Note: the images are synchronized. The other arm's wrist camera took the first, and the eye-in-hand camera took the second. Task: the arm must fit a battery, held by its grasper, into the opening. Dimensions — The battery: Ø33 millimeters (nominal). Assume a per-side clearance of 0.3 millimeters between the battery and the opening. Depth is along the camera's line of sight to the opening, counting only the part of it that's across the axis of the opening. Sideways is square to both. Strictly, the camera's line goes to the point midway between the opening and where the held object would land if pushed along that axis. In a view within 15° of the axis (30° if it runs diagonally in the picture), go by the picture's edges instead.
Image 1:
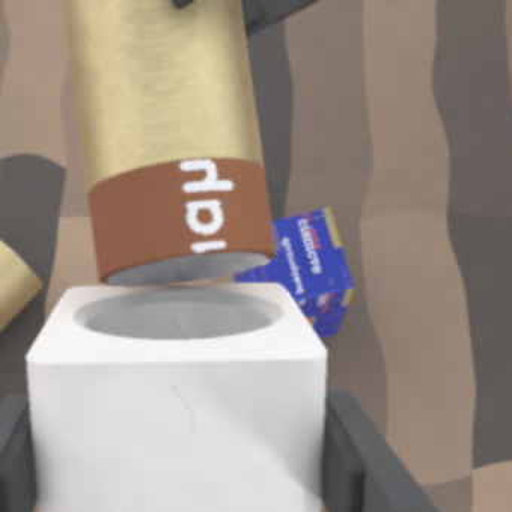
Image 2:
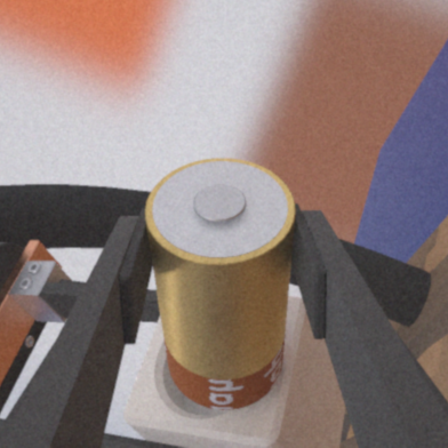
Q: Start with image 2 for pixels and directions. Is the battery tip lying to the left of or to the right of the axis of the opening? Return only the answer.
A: right
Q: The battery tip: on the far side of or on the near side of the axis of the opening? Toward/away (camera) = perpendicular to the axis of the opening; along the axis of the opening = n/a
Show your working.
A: Image 2: leading end at (225, 355), opening at (210, 357)
Image 1: leading end at (187, 271), opening at (177, 312)
Let g be the gap along the axis, d the offset away from image 2's camera, and s the offset to the right in image 2
s ≈ 3.7 mm
In image 2 it looks -2.2 mm out along the axis: 0.61 g + 0.8 d - 0.01 s = -2.2
In image 1 it looks 7.5 mm out along the axis: 0.97 g - 0.18 d + 0.15 s = 7.5
Solving: g = 5.8 mm, d = -7.2 mm
So: near side
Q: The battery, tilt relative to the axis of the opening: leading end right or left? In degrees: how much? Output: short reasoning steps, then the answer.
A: Leading end at (225, 355)
50 mm back along its center line: (221, 238)
If it were straight, that would be at (147, 250)
The difference has a component of 64.3 px right
At about 4.29 px/mm, that's 64.3 / 4.29 = 15.0 mm
Its tail end leans asin(15.0 / 50) = 17° that way, so its leading end points left
So: left, 17 deg
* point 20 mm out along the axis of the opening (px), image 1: (175, 197)
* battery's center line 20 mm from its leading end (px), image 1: (172, 165)
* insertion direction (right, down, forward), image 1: [0.02, 0.96, 0.29]
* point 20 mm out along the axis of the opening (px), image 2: (183, 322)
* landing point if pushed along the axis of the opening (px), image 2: (232, 365)
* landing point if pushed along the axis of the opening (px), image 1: (187, 302)
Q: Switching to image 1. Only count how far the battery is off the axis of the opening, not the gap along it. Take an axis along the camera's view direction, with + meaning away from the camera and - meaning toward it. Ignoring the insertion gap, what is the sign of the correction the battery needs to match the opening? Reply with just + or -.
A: -
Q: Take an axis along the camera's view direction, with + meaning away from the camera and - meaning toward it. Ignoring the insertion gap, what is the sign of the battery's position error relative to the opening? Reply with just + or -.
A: +
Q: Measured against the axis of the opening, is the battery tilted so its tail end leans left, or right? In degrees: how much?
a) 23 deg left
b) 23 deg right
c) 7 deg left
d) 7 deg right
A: c
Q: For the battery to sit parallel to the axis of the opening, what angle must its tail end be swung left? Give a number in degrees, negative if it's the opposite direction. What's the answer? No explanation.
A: -7
